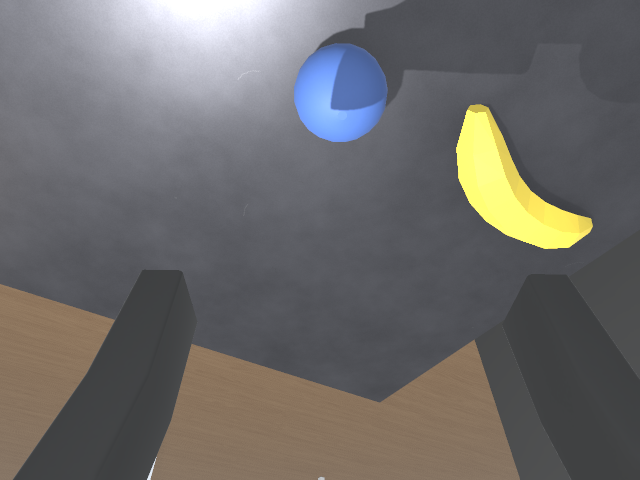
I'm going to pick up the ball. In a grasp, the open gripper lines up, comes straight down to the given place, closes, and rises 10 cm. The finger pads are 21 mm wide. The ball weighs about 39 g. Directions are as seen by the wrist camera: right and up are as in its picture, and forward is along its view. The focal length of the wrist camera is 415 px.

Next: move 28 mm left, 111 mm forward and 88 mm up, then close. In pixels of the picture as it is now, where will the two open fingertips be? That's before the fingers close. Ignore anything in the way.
[204, 98] and [361, 101]

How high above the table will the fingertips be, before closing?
33 mm

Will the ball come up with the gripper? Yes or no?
No

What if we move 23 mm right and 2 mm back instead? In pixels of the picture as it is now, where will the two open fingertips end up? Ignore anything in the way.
[279, 300] and [608, 303]

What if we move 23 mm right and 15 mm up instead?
[283, 241] and [605, 245]

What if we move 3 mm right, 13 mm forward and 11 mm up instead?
[214, 254] and [501, 257]

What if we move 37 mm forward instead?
[224, 283] and [463, 286]

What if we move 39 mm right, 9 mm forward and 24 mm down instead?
[342, 381] and [639, 384]

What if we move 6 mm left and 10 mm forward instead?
[181, 293] and [477, 296]

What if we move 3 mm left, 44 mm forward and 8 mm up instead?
[220, 259] and [449, 261]

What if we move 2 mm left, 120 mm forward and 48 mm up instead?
[255, 178] and [406, 180]
